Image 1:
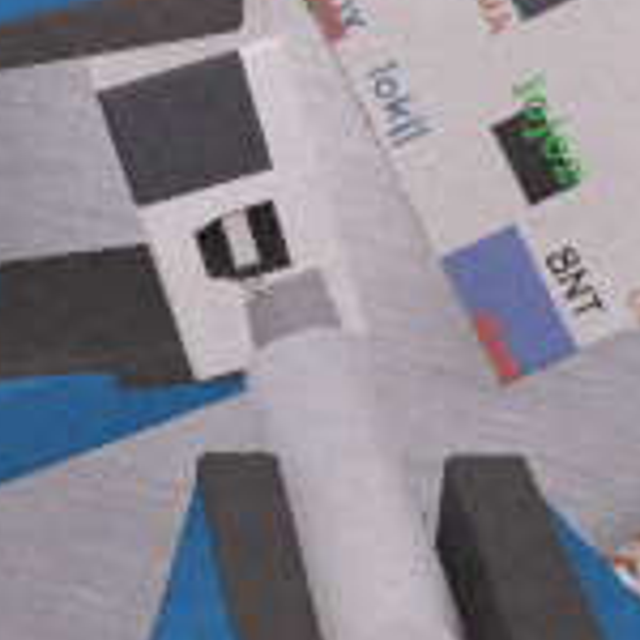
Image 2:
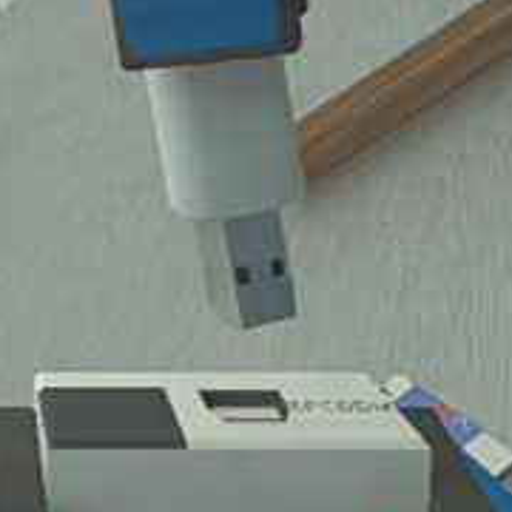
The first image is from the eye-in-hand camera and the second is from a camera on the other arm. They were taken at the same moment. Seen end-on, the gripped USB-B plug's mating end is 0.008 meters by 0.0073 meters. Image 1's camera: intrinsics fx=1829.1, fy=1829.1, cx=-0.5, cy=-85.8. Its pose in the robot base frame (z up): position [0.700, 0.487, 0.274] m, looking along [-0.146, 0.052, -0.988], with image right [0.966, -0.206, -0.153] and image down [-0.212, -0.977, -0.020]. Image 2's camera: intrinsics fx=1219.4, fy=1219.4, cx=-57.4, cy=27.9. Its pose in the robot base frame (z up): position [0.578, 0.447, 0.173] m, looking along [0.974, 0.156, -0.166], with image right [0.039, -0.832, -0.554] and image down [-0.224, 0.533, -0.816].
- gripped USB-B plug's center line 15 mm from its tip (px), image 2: (232, 172)
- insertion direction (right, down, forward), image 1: [-0.09, -0.50, 0.86]
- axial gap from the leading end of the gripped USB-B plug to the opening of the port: 8.9 mm
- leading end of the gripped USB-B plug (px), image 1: (293, 316)
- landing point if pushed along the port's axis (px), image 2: (255, 395)
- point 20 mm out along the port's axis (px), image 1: (291, 404)
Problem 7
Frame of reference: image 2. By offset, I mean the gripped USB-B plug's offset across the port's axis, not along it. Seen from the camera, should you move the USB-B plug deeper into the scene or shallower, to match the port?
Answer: Shallower
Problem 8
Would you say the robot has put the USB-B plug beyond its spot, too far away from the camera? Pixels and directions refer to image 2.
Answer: Yes
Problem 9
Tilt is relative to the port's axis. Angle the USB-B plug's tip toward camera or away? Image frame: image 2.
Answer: toward
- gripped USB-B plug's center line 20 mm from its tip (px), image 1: (333, 454)
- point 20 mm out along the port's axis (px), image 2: (252, 212)
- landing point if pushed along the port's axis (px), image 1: (271, 249)
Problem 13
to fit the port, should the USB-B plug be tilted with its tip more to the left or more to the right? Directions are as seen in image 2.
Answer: left
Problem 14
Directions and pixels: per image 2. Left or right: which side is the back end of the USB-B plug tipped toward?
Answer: Left
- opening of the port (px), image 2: (246, 405)
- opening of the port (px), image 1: (242, 245)
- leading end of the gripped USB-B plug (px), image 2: (258, 312)
